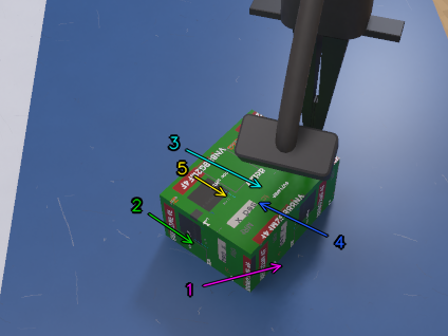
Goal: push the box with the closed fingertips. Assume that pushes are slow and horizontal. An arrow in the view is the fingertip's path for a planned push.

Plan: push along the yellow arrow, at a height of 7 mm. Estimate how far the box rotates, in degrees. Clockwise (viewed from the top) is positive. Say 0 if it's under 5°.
0
